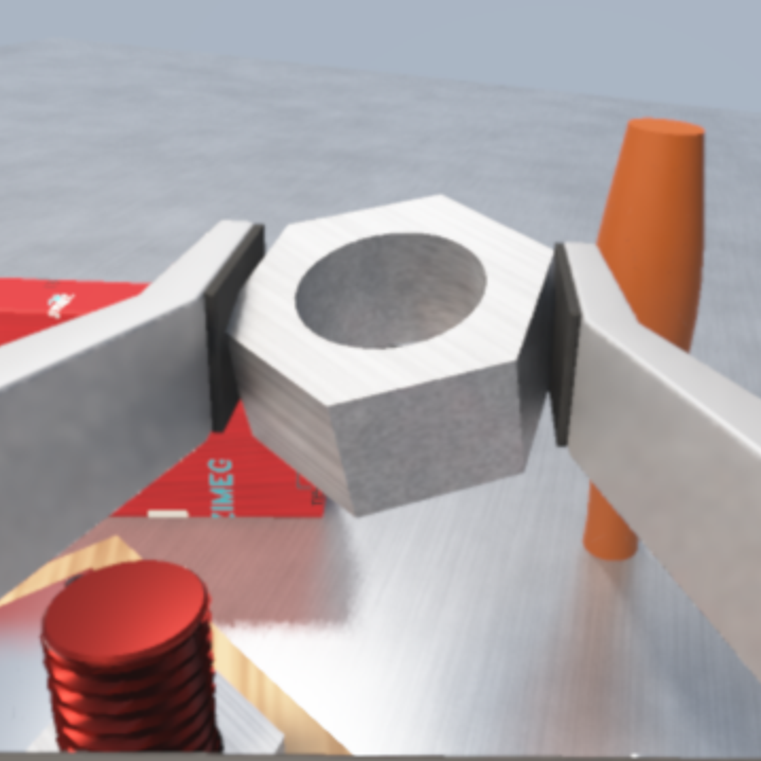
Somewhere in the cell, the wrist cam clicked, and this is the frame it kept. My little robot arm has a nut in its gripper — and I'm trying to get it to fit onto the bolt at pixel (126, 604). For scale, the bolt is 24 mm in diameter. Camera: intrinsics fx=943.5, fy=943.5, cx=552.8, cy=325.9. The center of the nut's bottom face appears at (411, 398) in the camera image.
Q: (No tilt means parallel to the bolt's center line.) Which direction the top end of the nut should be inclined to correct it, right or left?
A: It should be inclined to the right.

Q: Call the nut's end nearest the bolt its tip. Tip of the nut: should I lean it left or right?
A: Left.

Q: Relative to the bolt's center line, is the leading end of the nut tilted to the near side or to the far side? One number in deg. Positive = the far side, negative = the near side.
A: 15
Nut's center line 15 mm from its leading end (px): (397, 318)
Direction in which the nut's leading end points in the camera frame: [0.03, 0.76, 0.64]
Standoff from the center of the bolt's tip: 35.3 mm
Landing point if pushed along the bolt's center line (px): (404, 596)
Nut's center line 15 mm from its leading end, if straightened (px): (414, 301)
